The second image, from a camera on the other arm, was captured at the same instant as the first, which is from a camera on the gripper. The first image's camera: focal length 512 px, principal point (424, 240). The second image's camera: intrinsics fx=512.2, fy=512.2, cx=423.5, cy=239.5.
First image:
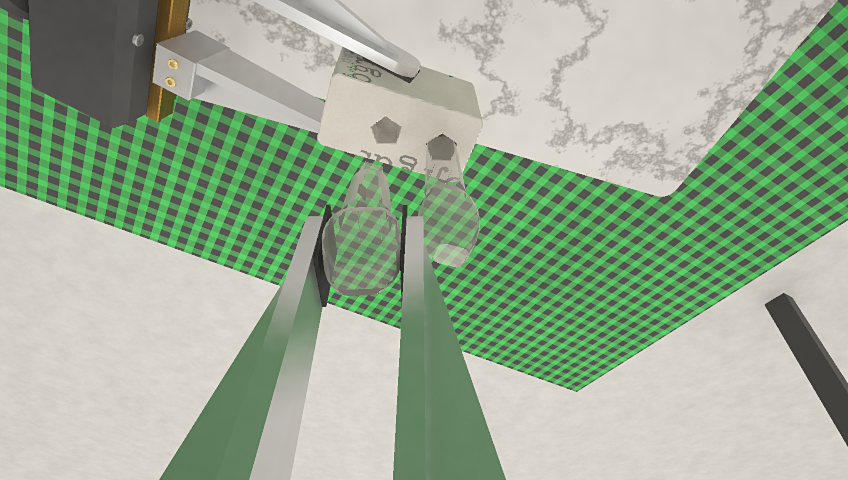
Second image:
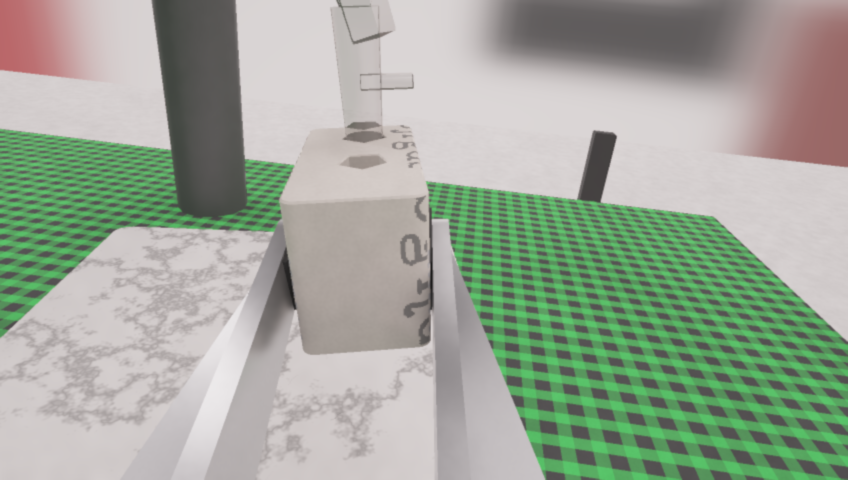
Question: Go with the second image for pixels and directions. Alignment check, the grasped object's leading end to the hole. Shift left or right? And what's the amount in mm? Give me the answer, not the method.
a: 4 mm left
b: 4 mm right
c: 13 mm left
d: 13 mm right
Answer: a
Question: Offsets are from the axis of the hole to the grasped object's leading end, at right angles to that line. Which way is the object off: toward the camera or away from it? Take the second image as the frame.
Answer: Toward the camera, 3 mm.
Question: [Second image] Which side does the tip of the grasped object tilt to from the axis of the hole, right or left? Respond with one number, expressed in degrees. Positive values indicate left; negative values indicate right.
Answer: -14
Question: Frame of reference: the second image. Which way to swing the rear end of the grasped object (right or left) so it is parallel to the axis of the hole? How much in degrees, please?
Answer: right, 14°
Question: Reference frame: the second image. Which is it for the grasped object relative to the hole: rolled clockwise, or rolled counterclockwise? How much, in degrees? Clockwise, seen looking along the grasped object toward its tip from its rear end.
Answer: counterclockwise, 19°
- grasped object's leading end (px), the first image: (370, 175)
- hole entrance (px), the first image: (386, 131)
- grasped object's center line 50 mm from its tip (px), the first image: (364, 233)
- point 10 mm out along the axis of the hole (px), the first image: (385, 144)
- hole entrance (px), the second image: (363, 160)
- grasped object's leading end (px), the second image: (372, 37)
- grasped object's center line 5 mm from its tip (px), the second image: (364, 11)
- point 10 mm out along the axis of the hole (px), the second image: (359, 117)
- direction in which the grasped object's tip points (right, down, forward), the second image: [0.26, 0.84, 0.47]
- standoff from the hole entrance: 27 mm
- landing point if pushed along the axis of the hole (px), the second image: (380, 163)
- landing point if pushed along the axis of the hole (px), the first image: (375, 138)
